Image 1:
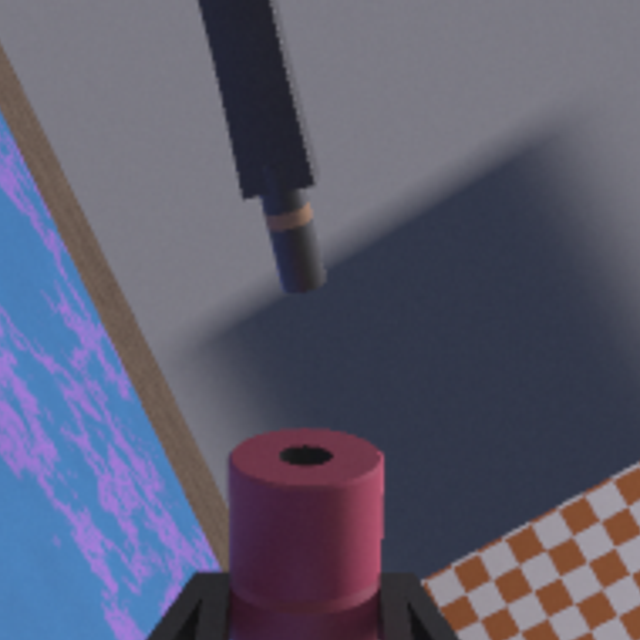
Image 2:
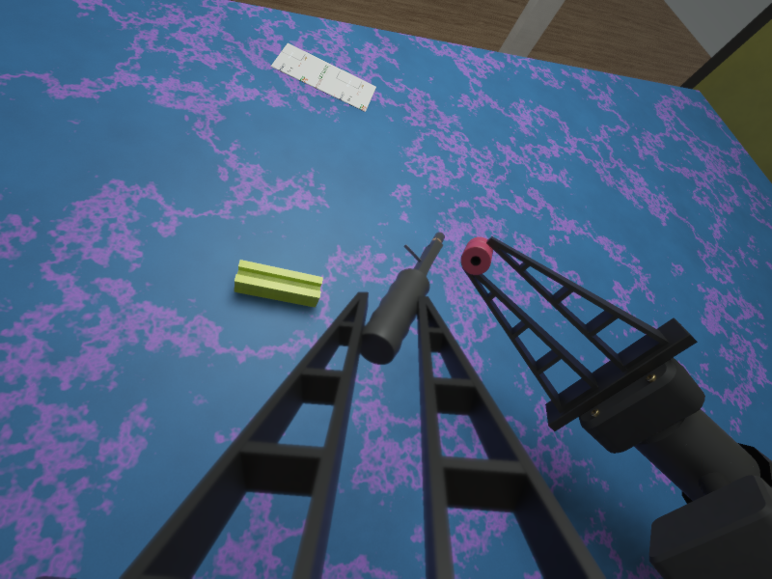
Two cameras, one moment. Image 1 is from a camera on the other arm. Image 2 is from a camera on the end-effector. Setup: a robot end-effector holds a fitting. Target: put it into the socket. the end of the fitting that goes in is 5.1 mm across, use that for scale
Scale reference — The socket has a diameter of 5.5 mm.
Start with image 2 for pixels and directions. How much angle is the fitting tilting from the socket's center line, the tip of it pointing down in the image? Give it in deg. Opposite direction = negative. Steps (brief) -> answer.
Tip at (440, 236)
50 mm back along its center line: (410, 288)
If it were straight, that would be at (418, 262)
The difference has a component of 28.2 px down in the image
At about 2.42 px/mm, that's 28.2 / 2.42 = 11.7 mm
Its back end leans asin(11.7 / 50) = 14° that way, so its tip points up in the image
Answer: -14

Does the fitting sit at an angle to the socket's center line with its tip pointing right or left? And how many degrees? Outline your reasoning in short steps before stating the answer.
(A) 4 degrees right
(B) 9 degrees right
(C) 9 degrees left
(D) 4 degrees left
Tip at (440, 236)
50 mm back along its center line: (410, 288)
If it were straight, that would be at (418, 262)
The difference has a component of 8.8 px left
At about 2.49 px/mm, that's 8.8 / 2.49 = 3.5 mm
Its back end leans asin(3.5 / 50) = 4° that way, so its tip points right
Answer: A

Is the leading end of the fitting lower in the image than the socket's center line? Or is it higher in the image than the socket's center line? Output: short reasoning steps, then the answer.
Tip at (440, 236), socket at (475, 261)
Gap along the axis ≈ 11.3 mm
Pushed straight in, it lands at (443, 232)
Its miss has a component of 26.7 px up in the image
Scale that way ≈ 1.86 px/mm
Offset = 26.7 / 1.86 = 14.4 mm
Answer: Higher

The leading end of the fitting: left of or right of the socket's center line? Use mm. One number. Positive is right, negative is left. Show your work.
Tip at (440, 236), socket at (475, 261)
Gap along the axis ≈ 11.3 mm
Pushed straight in, it lands at (443, 232)
Its miss has a component of 33.9 px left
Scale that way ≈ 1.92 px/mm
Offset = 33.9 / 1.92 = 17.7 mm
Answer: -17.7
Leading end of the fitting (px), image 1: (304, 284)
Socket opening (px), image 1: (305, 455)
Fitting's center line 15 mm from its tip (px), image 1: (273, 154)
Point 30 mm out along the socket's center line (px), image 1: (309, 150)
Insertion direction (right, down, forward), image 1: [0.00, 0.90, 0.44]
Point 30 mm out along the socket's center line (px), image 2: (470, 277)
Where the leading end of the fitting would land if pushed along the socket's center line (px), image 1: (303, 380)
